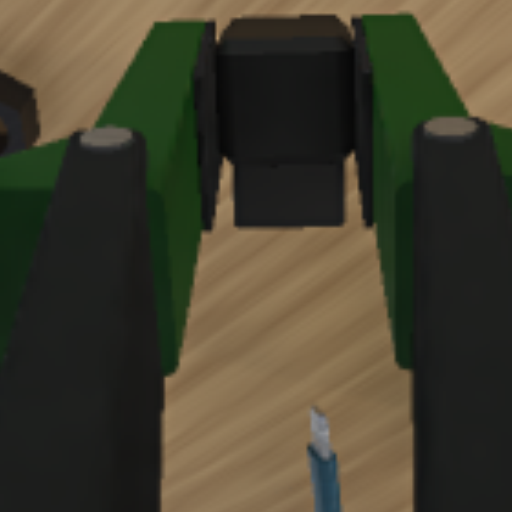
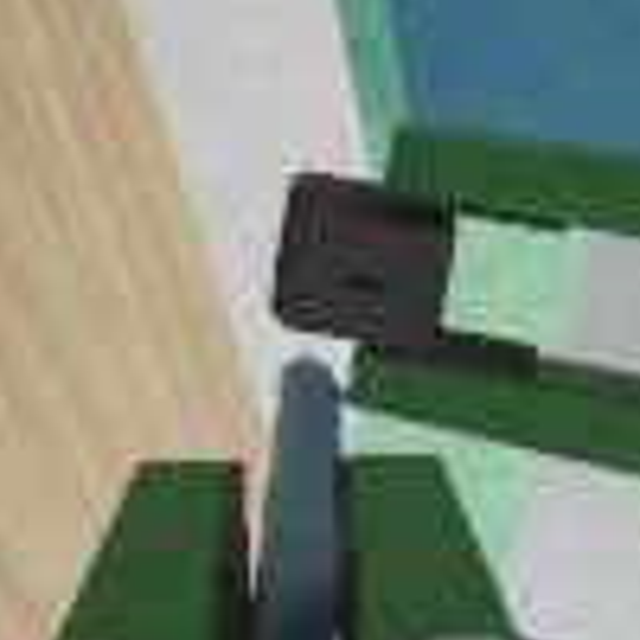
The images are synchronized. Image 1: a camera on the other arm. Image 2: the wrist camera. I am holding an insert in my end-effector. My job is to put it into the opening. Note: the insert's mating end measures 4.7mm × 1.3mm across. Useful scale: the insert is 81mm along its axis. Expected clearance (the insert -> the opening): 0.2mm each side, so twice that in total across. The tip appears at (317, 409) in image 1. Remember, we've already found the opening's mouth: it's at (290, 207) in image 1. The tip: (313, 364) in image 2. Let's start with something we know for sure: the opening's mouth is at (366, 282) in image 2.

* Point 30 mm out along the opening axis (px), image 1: (298, 410)
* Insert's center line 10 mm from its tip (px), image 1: (323, 467)
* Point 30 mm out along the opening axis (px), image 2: (374, 340)
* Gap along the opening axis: 33.0 mm
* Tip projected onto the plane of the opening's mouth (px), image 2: (312, 296)
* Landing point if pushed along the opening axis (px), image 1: (310, 194)
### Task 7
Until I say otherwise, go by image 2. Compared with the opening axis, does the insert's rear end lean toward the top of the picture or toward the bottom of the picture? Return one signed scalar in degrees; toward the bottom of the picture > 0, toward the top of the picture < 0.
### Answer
4
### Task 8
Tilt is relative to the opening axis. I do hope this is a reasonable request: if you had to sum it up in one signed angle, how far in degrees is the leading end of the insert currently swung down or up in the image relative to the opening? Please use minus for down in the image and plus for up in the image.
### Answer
+4°
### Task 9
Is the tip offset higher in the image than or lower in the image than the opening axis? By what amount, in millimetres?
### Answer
1.6 mm lower
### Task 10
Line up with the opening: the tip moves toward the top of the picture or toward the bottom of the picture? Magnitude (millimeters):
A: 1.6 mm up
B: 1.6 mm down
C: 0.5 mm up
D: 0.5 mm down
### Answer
A
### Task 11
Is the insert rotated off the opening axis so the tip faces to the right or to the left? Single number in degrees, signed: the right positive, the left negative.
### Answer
2
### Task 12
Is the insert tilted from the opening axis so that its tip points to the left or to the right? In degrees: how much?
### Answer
2 deg right
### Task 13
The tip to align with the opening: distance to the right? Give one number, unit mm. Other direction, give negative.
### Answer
6.0
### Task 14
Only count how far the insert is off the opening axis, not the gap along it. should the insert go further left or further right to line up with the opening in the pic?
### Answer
further right
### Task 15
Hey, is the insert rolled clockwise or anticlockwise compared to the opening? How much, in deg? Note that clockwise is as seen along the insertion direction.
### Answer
Unclear from this view: somewhere between 43 deg clockwise and 7 deg clockwise. A closer look or another angle would help.
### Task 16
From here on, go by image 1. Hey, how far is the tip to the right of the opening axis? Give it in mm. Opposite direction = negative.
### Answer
2.6
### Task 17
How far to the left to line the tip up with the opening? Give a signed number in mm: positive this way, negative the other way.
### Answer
2.6
